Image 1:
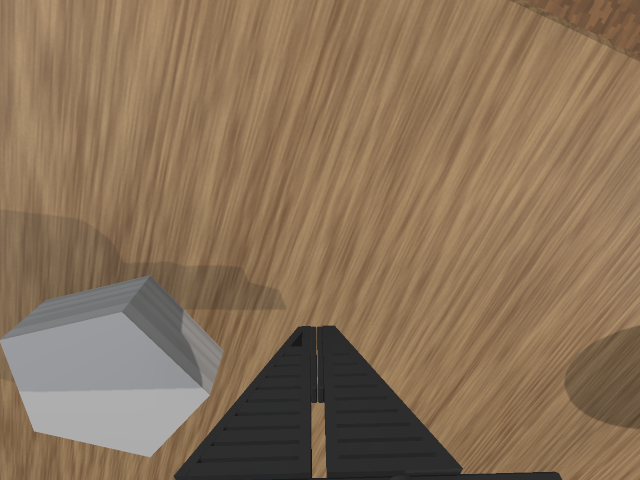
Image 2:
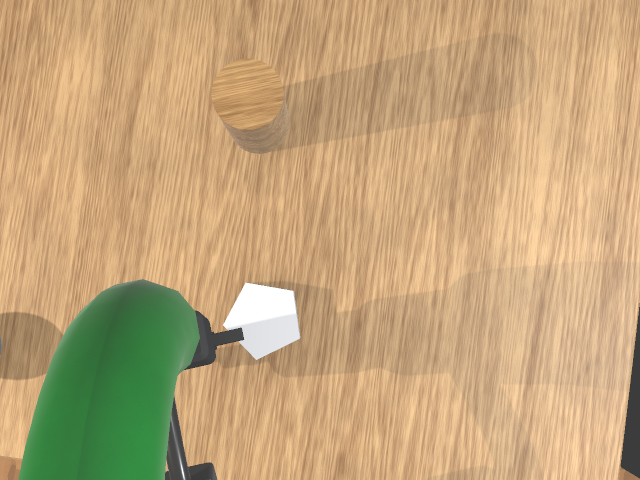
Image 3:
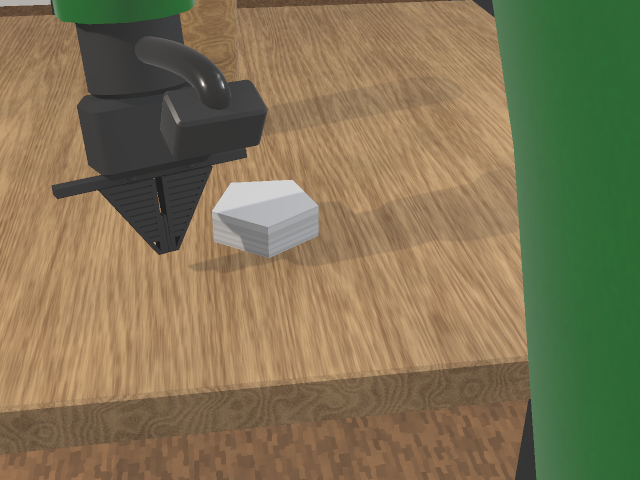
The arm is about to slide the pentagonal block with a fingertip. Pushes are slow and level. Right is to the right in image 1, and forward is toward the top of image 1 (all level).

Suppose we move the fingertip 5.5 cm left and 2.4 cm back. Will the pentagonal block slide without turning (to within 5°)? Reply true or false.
false

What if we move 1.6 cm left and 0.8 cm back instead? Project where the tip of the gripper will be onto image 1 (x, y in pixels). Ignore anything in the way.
[271, 352]

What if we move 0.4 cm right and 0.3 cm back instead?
[326, 339]

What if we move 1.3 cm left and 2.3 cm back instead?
[280, 384]
